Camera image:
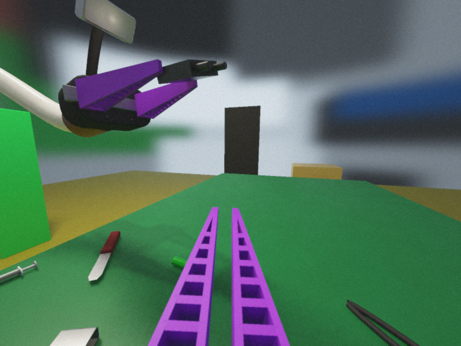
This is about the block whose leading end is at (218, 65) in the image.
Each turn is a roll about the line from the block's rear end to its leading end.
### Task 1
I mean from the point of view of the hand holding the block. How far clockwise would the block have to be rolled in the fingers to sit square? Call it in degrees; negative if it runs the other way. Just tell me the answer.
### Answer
-18

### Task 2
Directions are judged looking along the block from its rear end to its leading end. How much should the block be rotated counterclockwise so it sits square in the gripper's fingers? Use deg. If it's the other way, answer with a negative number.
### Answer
+18

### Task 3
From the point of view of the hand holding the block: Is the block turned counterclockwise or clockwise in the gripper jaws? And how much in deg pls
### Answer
18 degrees clockwise
